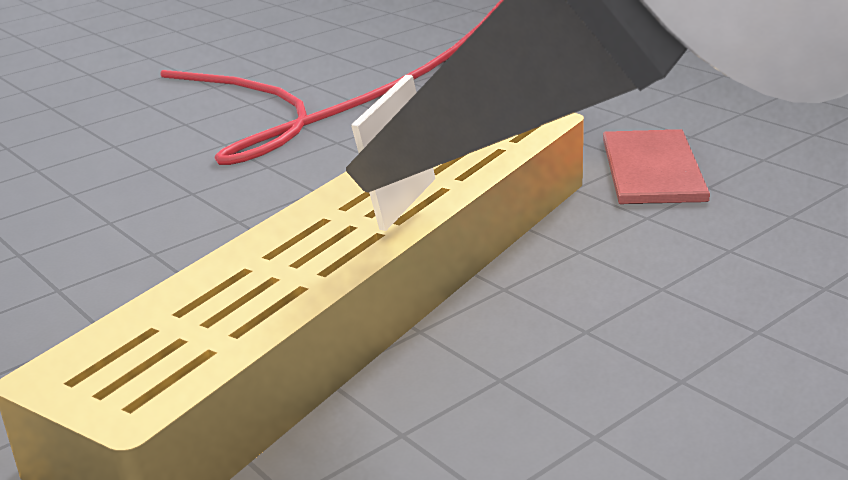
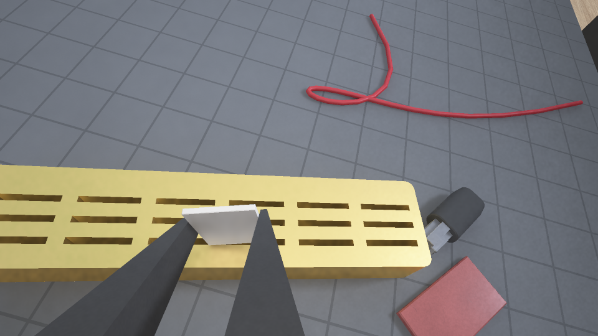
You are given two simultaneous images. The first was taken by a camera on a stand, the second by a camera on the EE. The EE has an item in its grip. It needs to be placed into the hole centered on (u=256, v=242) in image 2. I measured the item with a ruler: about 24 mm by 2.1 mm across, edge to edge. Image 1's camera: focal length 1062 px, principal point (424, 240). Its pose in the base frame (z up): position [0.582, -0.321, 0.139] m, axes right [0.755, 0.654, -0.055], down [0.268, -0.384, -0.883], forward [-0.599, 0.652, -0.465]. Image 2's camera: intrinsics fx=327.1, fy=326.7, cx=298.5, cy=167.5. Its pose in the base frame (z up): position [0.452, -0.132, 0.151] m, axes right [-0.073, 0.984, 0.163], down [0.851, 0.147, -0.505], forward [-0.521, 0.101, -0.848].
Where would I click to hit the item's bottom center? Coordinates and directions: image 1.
(408, 204)
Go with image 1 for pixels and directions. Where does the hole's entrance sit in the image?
(421, 205)
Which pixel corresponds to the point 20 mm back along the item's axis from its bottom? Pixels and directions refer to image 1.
(392, 140)
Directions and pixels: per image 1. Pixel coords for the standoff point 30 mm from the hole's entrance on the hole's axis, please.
(414, 100)
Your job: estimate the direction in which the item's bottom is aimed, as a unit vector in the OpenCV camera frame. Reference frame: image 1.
[0.19, 0.78, 0.60]
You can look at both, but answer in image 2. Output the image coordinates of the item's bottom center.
(238, 241)
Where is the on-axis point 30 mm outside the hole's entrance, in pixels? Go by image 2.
(260, 214)
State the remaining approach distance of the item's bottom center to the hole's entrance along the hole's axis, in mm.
3.9 mm
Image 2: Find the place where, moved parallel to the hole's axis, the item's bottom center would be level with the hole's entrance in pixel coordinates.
(238, 244)
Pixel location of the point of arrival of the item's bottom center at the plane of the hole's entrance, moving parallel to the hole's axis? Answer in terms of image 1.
(409, 217)
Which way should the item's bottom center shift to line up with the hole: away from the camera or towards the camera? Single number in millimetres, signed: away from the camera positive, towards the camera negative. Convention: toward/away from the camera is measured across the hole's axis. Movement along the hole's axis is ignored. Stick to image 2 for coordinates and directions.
1.4
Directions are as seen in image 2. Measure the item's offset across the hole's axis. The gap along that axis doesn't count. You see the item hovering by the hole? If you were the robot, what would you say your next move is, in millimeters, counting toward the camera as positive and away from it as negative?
-1.4 mm
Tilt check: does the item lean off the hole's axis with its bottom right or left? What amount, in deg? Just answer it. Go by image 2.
12° right
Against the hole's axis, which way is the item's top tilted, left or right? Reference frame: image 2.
Left
